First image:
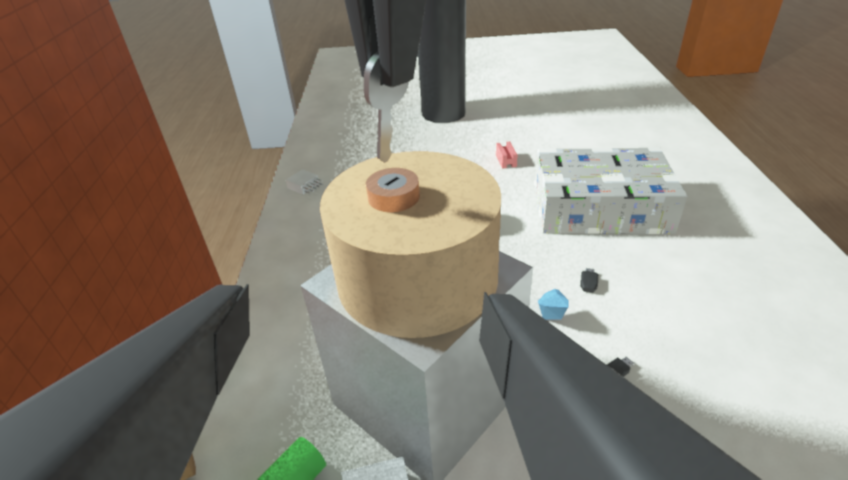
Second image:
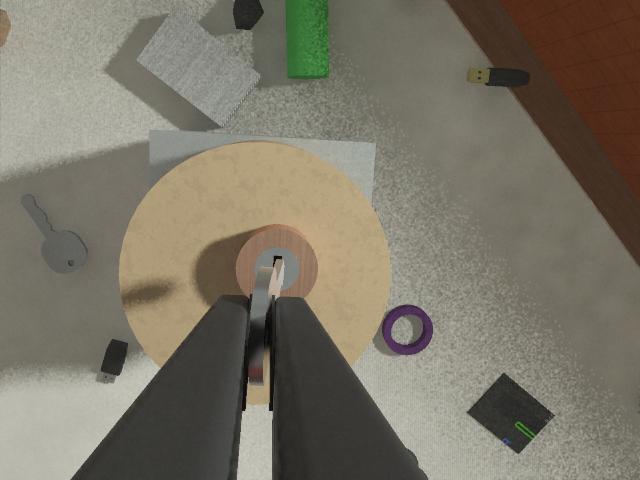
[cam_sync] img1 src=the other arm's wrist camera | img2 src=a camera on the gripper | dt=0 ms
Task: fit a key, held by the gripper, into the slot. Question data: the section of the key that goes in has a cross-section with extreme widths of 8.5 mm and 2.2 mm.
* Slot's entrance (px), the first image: (392, 181)
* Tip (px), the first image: (384, 161)
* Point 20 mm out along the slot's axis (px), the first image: (388, 145)
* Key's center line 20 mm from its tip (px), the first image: (385, 123)
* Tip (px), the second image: (280, 269)
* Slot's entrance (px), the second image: (277, 269)
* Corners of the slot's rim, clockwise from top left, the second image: (273, 255), (281, 255), (280, 282), (272, 282)
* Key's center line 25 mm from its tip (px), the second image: (271, 299)
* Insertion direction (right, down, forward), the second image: [-0.09, -0.18, 0.98]
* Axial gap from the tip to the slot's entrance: 12.4 mm
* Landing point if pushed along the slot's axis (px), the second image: (279, 260)
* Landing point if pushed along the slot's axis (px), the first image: (387, 183)

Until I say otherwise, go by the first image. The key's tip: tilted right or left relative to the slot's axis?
Left

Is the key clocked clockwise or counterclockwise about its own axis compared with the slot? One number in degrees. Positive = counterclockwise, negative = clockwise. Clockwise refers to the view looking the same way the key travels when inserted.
0.0

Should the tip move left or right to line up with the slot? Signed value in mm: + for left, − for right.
-2.6

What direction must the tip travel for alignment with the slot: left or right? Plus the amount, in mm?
2.6 mm right

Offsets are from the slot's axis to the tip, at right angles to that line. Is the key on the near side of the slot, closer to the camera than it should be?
Yes

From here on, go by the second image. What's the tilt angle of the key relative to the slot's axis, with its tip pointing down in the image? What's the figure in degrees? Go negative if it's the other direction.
-4.0
